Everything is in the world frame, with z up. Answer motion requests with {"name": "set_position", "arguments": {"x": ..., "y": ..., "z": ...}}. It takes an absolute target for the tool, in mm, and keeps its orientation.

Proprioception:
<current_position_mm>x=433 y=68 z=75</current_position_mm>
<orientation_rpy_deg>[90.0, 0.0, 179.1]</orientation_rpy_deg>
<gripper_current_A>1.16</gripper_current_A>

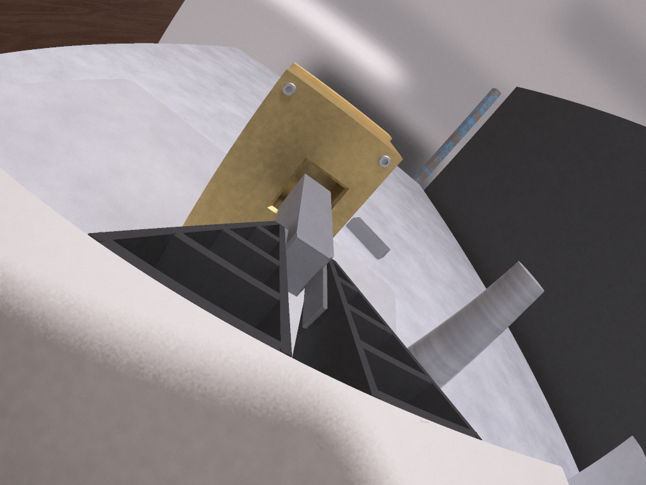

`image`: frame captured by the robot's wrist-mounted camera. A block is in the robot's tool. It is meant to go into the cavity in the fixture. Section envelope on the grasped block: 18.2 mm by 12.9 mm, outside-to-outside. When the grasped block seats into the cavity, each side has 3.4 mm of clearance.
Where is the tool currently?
x=433 y=68 z=75
